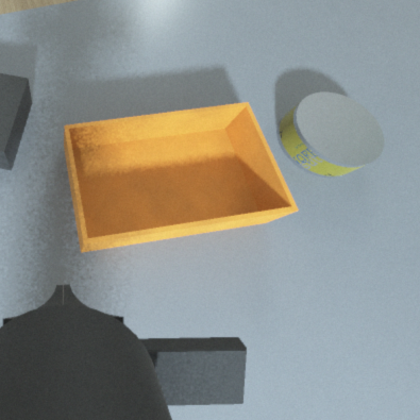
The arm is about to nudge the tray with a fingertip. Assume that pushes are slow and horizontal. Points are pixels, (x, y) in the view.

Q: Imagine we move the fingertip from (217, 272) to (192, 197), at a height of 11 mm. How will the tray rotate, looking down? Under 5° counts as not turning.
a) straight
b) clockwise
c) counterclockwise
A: c

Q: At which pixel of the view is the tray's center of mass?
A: (164, 177)

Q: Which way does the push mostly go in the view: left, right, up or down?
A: up
